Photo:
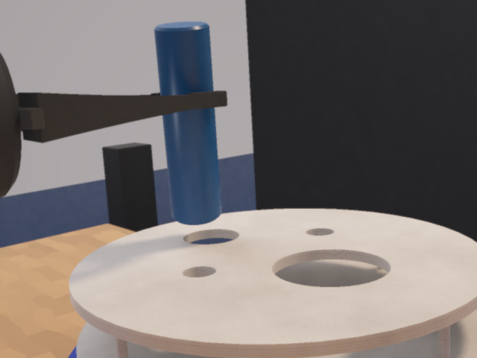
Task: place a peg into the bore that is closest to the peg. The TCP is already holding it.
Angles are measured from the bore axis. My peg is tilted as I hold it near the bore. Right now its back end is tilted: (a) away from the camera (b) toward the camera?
b

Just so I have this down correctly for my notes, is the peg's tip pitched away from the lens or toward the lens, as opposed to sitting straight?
Away

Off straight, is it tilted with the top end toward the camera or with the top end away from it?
Top toward

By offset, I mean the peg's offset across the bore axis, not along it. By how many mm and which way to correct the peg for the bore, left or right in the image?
8 mm right

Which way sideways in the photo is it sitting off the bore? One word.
left

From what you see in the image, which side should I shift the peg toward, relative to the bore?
The right
